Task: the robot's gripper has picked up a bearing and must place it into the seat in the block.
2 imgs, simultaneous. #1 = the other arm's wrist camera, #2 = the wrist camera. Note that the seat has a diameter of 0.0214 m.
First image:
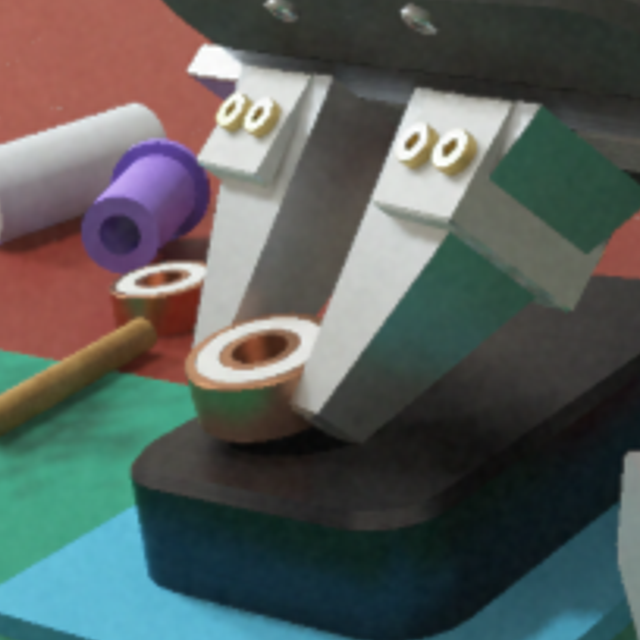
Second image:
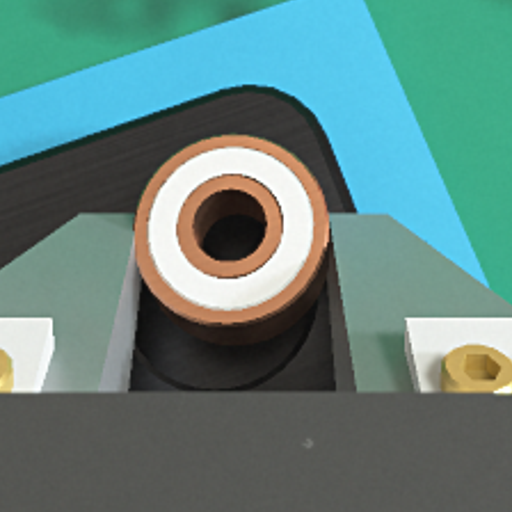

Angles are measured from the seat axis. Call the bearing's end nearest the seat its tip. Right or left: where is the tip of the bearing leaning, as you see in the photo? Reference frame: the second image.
right
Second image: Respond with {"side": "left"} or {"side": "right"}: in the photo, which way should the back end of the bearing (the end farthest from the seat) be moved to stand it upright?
{"side": "right"}
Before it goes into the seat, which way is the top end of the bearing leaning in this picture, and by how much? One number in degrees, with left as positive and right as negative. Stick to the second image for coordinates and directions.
4°
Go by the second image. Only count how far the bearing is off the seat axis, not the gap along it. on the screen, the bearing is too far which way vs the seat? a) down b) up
b
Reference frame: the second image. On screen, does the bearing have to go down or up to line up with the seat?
Down
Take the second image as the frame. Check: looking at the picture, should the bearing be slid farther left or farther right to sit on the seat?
Farther left
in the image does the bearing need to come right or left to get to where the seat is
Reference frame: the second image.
left
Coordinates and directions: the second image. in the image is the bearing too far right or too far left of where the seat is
too far right
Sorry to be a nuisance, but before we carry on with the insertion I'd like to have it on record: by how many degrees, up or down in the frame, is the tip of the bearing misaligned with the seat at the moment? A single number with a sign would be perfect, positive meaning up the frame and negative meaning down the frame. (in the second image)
-7°
